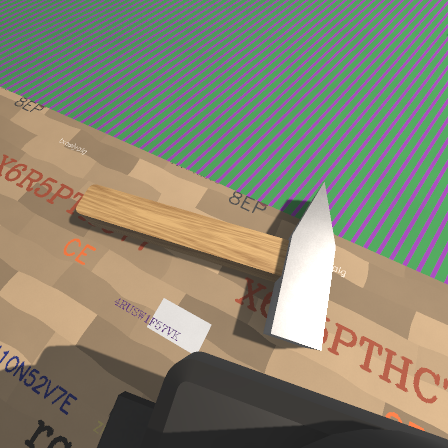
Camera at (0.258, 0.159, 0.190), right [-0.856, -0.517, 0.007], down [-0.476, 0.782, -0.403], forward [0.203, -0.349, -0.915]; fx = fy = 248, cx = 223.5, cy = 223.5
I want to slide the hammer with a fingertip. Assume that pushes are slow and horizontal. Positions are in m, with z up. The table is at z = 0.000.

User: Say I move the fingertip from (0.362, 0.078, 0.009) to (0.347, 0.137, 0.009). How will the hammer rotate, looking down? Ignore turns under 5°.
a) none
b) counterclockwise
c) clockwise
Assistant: b
